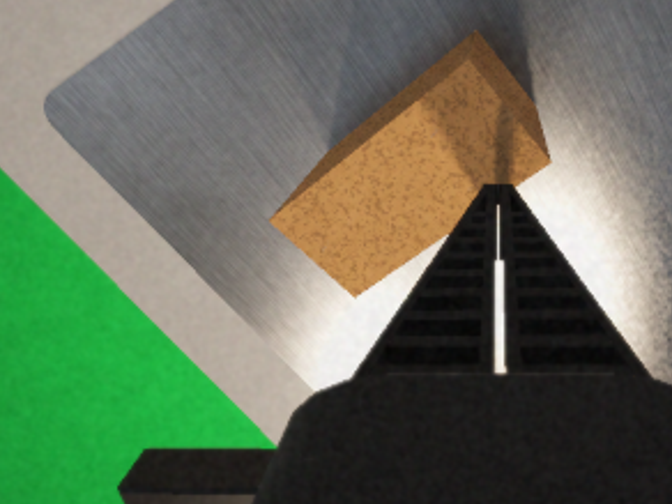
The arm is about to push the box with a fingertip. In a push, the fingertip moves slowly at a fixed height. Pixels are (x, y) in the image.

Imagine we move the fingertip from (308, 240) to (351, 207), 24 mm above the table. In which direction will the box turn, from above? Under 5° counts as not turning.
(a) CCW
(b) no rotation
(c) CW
b
